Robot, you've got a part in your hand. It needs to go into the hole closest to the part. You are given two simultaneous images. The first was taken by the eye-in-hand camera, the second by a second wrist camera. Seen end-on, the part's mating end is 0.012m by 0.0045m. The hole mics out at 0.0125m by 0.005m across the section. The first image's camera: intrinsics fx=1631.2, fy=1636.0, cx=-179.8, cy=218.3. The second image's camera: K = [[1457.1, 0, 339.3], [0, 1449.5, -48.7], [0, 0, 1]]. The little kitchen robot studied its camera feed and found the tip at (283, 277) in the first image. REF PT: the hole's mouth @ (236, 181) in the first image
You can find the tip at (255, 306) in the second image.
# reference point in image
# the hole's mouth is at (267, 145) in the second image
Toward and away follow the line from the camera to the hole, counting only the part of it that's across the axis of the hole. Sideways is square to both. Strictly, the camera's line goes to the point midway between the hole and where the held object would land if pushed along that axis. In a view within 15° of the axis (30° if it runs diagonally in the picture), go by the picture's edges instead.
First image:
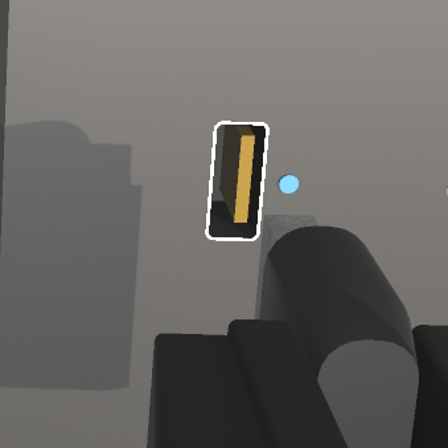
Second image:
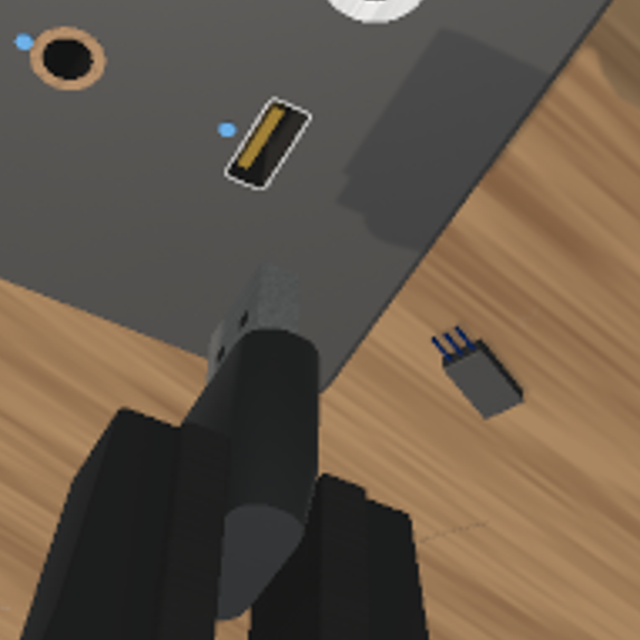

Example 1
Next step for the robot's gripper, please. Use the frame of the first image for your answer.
It's lined up and straight, so slide it straight in.
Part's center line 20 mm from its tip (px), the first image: (328, 372)
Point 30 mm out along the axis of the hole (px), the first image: (288, 290)
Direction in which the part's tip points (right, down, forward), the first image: [0.09, -0.33, 0.94]
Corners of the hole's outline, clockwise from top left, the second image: (272, 98), (310, 115), (262, 189), (225, 174)
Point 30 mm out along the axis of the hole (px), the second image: (254, 320)
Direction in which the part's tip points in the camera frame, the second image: [0.00, -0.48, 0.88]
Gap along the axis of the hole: 27.7 mm
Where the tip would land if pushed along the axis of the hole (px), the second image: (266, 146)
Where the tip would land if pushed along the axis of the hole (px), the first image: (236, 179)

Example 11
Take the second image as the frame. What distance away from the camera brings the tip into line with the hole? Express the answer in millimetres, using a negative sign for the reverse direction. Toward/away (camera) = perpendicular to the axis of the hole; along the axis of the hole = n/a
-0.2
